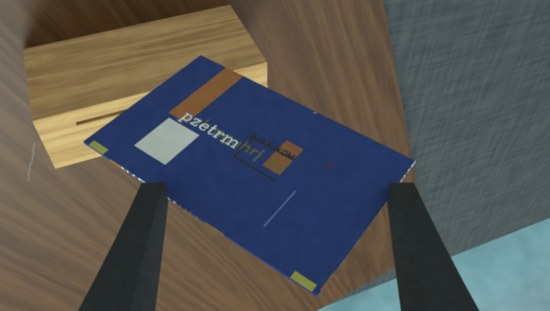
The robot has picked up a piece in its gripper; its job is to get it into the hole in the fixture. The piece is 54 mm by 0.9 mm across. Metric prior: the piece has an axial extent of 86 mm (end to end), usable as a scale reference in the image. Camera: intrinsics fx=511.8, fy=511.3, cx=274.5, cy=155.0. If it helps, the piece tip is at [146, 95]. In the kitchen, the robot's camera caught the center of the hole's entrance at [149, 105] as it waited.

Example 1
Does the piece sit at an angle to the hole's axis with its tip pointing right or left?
Left
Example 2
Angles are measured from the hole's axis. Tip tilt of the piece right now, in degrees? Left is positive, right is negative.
+31°
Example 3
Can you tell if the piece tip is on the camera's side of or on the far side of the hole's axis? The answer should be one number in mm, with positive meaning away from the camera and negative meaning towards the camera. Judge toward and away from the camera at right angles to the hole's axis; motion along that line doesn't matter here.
-18
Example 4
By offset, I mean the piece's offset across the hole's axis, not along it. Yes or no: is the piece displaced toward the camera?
Yes
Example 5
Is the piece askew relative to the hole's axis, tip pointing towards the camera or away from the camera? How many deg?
4° towards
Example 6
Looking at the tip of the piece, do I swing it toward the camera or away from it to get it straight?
Away
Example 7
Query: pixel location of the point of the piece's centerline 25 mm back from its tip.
[202, 126]
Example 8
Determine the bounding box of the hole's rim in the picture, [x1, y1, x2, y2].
[78, 86, 216, 124]
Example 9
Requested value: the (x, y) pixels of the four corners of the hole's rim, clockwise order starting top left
[78, 121], [215, 86], [216, 89], [79, 124]
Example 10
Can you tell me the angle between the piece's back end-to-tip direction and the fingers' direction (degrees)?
54
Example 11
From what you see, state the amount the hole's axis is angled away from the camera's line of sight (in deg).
41
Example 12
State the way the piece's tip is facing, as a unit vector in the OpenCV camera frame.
[-0.81, -0.45, 0.39]
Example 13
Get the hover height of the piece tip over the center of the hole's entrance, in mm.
16
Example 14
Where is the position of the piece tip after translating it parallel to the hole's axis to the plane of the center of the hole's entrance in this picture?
[136, 68]
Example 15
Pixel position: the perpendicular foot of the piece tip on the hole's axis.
[159, 132]
